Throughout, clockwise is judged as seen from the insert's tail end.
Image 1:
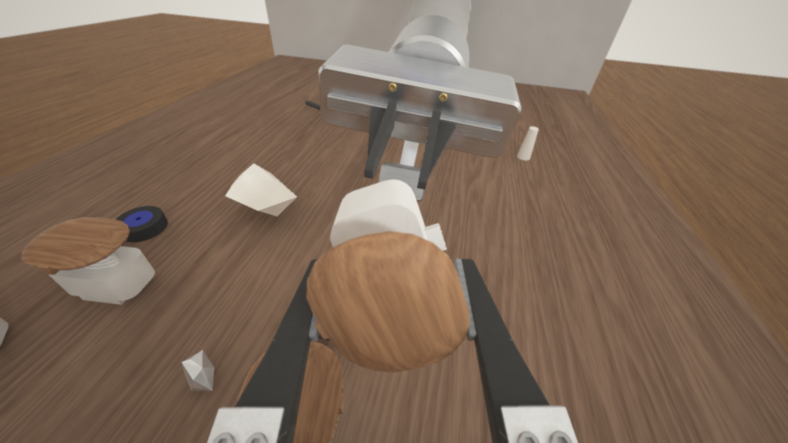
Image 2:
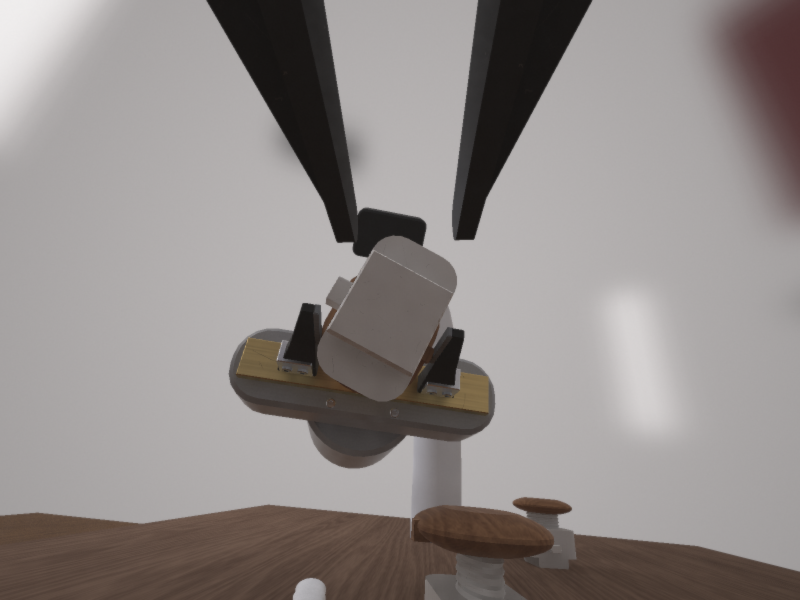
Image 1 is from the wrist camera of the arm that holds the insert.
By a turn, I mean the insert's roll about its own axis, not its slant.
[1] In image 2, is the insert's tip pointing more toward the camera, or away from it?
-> toward
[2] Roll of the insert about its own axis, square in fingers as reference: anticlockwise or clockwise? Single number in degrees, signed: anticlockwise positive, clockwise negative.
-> +19
